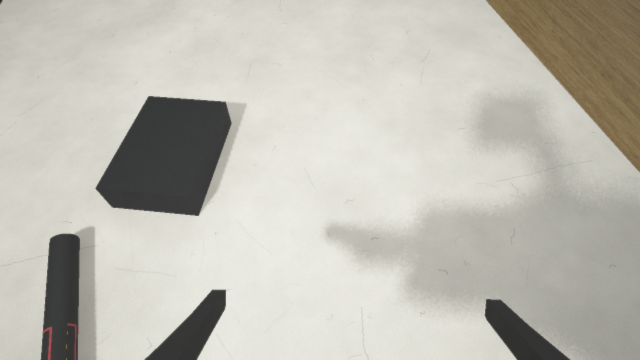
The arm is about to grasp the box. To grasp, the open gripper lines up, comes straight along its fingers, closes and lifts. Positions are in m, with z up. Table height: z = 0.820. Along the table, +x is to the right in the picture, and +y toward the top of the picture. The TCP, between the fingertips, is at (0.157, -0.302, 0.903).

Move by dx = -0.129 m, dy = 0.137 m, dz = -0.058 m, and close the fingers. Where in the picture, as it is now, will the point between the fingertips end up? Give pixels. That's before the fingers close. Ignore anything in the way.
(158, 136)

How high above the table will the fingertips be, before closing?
0.025 m

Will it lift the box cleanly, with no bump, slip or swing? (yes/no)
no

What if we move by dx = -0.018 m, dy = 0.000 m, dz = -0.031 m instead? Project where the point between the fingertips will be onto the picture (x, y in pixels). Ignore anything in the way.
(307, 325)

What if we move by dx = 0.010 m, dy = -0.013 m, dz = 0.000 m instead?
(384, 340)

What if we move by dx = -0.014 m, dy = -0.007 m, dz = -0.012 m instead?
(316, 330)

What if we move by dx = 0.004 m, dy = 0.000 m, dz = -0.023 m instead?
(360, 319)

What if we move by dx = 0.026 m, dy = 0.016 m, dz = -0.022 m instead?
(408, 282)

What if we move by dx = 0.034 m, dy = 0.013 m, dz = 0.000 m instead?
(440, 267)

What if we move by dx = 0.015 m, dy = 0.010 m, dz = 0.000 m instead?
(392, 276)
